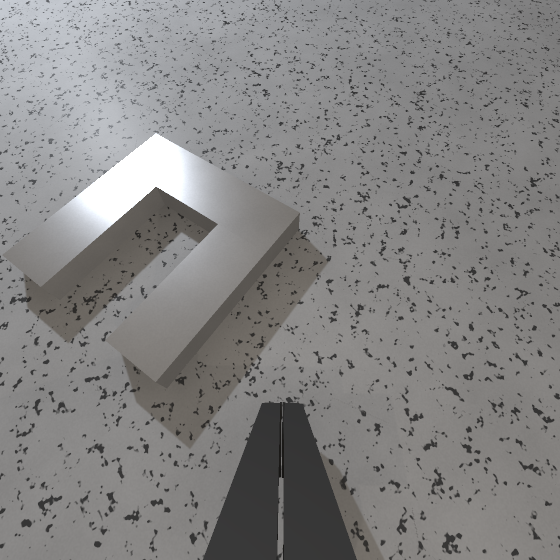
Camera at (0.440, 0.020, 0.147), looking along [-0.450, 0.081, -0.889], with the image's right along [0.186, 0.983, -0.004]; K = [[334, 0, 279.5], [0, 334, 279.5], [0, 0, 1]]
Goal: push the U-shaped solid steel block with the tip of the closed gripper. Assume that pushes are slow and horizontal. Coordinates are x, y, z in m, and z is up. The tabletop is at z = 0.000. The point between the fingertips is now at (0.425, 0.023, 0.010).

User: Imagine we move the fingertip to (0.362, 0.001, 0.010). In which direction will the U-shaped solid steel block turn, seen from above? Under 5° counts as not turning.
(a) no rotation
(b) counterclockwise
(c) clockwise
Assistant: a

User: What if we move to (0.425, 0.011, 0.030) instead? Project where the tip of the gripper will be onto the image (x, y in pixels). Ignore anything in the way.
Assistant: (246, 407)

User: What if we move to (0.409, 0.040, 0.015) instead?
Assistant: (315, 355)

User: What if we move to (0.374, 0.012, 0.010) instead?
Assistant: (235, 294)

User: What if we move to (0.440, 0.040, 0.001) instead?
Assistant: (332, 443)

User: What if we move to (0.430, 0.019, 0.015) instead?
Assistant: (272, 423)

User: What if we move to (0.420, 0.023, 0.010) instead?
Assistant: (279, 395)

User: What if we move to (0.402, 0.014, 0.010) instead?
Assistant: (249, 353)
